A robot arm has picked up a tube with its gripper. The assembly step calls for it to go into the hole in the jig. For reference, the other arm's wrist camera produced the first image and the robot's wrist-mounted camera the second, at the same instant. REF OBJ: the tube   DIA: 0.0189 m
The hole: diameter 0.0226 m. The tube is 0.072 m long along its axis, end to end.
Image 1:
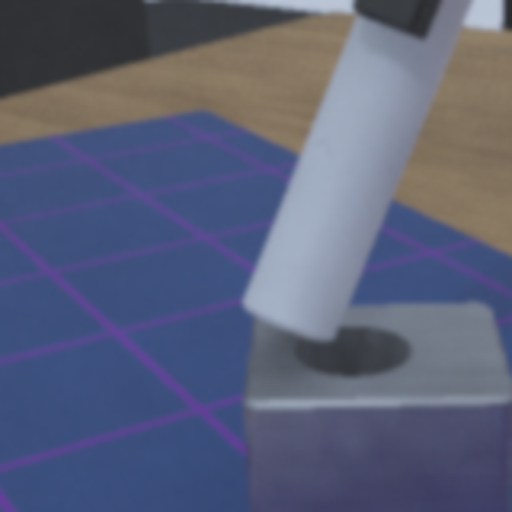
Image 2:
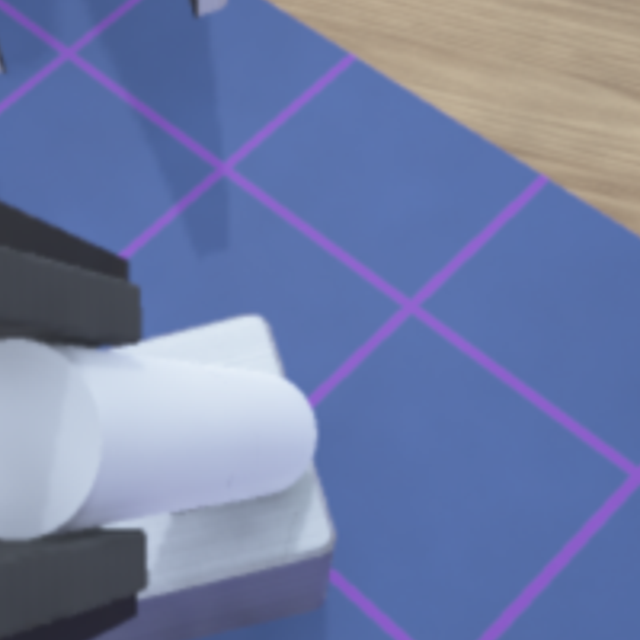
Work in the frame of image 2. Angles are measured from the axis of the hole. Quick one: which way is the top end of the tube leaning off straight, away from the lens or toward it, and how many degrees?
Toward the lens, 22°
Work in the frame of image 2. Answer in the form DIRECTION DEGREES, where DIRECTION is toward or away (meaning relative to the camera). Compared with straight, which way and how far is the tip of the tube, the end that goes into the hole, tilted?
away 22
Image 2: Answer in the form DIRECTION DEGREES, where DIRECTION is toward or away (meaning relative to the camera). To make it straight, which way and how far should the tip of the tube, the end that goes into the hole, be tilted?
toward 22
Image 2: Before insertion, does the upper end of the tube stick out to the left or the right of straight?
left
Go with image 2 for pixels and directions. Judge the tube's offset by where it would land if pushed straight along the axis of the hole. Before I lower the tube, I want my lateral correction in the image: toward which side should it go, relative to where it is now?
The left.
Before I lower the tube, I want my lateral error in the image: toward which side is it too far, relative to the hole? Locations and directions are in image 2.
The right.
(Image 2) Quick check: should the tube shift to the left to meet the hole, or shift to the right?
It should shift to the left.
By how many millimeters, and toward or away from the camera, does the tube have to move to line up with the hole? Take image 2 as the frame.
1.2 mm away from the camera.
